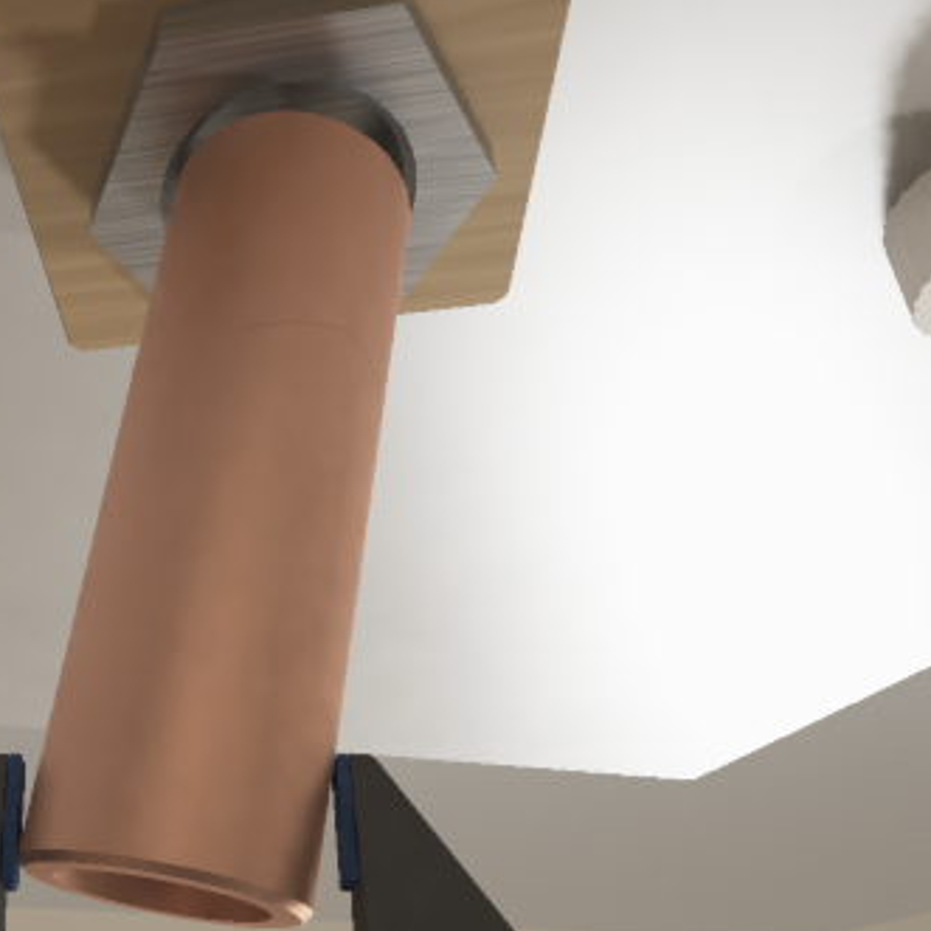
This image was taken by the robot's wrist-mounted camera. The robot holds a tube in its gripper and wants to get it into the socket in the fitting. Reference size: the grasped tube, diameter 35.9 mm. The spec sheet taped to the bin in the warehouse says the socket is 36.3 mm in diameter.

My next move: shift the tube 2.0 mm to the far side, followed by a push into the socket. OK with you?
Not yet. Swing the tube's tail end 11 deg right and 3 deg to the near side, pivoting on its tip. Then make that move, and guide it straight in.
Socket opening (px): (287, 205)
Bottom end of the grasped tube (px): (290, 218)
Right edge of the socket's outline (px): (404, 187)
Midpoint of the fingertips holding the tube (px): (178, 758)
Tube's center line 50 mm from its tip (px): (237, 499)
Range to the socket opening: 17.5 cm
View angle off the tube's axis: 44 deg
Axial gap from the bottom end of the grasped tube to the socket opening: 5.4 mm
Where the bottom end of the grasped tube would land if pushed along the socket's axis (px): (288, 193)
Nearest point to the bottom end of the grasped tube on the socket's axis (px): (288, 229)
